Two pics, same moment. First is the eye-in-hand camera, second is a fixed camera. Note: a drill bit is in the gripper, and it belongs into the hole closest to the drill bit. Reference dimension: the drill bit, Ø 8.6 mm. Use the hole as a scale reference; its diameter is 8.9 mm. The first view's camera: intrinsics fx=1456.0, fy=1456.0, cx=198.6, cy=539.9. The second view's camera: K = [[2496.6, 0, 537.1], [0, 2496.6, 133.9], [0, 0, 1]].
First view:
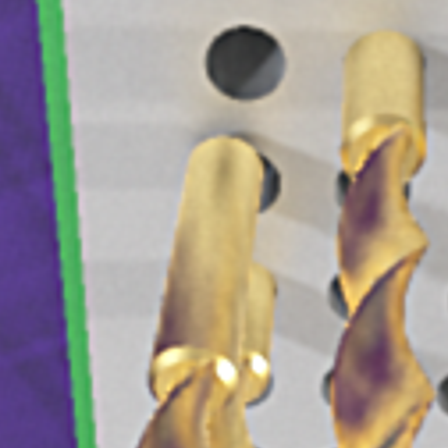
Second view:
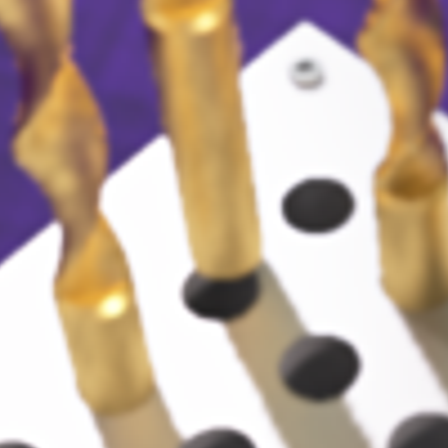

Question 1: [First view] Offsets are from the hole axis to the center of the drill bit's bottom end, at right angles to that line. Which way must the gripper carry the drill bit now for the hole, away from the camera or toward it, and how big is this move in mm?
Away from the camera, 3.1 mm.
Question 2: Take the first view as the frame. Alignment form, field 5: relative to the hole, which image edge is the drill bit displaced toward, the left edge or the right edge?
Left edge
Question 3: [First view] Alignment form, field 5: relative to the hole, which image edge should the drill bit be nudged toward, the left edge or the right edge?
Right edge
